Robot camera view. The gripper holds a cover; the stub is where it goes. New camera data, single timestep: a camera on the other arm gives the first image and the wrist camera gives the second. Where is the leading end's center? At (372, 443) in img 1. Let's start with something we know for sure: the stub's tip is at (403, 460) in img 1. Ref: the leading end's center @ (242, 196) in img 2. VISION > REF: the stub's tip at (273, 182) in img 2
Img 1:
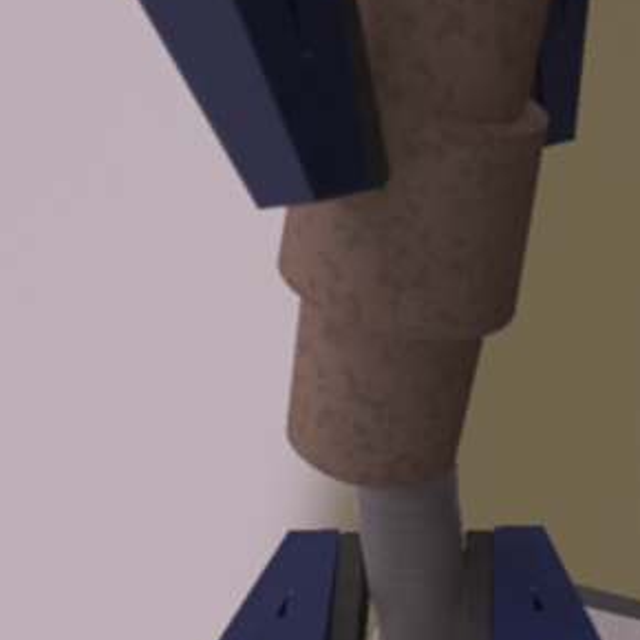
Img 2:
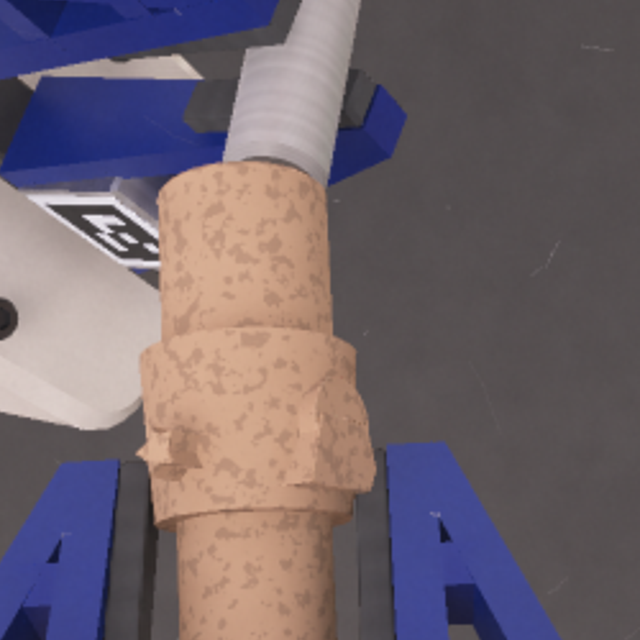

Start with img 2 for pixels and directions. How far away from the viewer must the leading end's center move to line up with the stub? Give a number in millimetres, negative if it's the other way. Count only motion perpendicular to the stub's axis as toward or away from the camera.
+0.8
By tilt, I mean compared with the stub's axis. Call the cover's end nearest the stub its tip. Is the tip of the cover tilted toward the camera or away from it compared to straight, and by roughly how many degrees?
Toward the camera, 8°
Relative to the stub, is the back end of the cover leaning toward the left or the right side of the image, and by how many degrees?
Toward the right side, 13 degrees
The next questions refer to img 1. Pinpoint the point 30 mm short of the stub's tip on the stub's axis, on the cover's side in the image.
(352, 34)
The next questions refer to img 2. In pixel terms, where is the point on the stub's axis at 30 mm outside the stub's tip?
(201, 545)
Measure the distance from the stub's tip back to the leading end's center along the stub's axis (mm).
2.3
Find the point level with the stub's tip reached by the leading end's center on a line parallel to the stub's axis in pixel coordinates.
(247, 170)
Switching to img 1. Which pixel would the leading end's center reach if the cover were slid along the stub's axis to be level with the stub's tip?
(375, 467)
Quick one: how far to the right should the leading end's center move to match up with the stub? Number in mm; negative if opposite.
+2.2
